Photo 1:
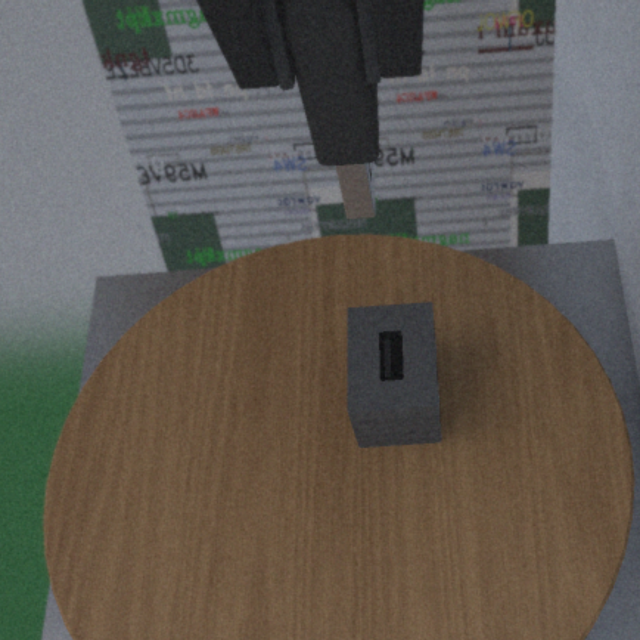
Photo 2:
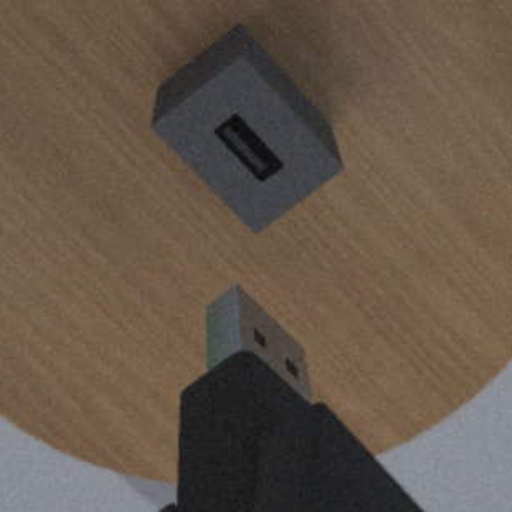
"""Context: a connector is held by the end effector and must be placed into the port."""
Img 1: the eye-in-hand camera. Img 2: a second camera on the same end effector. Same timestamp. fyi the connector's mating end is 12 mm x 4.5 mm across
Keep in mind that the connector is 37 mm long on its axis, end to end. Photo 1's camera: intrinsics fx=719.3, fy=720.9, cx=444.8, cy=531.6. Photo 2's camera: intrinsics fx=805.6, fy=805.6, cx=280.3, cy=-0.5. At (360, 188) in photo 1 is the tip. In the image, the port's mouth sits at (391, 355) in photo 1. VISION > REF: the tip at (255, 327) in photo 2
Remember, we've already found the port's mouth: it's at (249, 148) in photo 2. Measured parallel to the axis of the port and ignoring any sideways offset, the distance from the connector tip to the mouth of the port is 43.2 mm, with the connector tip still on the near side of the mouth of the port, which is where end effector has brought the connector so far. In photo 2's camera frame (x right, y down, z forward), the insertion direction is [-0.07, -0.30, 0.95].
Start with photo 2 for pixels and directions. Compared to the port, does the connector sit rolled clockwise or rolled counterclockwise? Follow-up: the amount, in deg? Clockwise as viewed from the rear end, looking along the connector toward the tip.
0°
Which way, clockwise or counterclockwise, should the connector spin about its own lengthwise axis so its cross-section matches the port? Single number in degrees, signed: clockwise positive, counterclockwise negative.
0
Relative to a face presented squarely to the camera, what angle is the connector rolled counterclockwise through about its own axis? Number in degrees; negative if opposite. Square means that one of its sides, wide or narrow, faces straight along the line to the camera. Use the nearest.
35
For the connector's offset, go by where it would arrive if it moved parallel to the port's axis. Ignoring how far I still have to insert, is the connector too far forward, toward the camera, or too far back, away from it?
It's too far forward.
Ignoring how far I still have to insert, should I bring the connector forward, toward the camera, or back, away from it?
I should bring it back.
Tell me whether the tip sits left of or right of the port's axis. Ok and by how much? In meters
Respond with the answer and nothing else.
left, 0.001 m
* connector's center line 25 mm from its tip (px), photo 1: (331, 33)
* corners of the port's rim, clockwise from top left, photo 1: (378, 331), (402, 330), (403, 379), (380, 381)
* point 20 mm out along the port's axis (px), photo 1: (379, 292)
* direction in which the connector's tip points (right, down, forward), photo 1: [0.04, 0.32, 0.95]
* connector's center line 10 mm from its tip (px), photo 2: (262, 398)
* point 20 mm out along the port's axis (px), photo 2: (253, 217)
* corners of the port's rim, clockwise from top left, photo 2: (212, 131), (236, 112), (285, 165), (261, 183)
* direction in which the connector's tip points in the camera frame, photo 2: [-0.09, -0.32, 0.94]
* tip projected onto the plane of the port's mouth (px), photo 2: (245, 143)
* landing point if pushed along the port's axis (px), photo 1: (391, 351)
